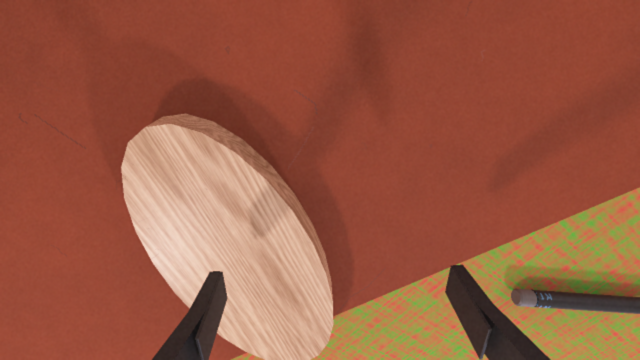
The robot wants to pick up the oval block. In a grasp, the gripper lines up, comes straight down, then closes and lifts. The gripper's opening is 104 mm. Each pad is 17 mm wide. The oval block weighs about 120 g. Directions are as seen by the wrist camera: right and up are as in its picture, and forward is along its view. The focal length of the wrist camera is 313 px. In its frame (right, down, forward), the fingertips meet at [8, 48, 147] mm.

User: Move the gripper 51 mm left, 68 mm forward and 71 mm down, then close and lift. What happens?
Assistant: A finger catches its edge, and pushes it aside.
